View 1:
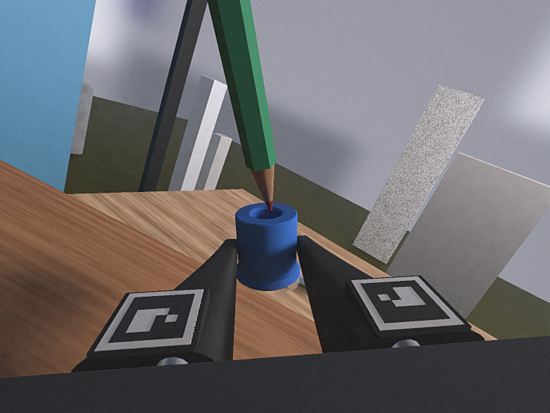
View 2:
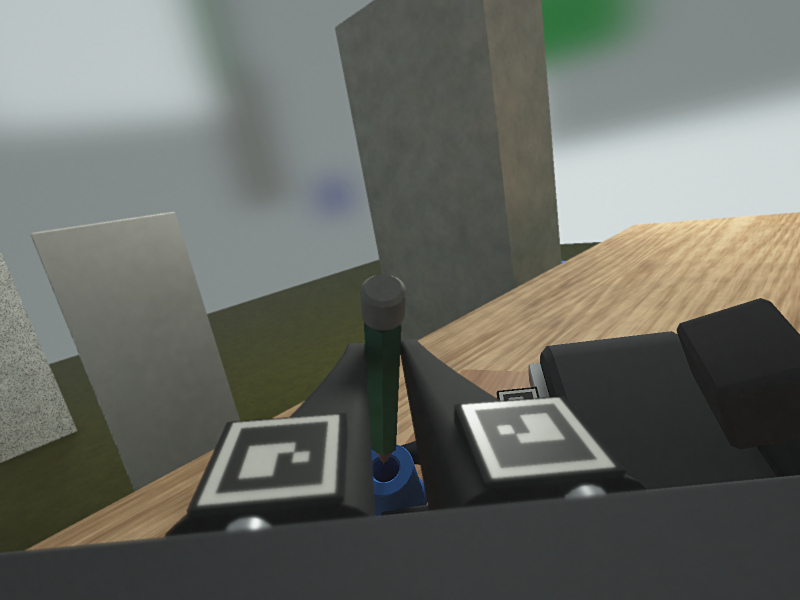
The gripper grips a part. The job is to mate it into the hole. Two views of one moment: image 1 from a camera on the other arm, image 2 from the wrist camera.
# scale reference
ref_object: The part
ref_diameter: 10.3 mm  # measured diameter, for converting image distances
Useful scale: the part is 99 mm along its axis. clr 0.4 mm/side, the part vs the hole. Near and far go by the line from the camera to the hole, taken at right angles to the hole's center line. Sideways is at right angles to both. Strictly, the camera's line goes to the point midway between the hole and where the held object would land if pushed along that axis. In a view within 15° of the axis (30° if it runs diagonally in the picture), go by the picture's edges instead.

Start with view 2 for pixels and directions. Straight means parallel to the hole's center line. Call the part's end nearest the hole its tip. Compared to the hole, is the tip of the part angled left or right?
Left.
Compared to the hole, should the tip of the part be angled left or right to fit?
Right.
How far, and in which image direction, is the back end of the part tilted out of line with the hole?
8° to the right
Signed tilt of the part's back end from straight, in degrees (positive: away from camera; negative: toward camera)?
-14°
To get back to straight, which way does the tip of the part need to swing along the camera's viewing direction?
Toward the camera
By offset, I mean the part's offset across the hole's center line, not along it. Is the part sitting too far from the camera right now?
Yes
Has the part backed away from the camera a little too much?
Yes
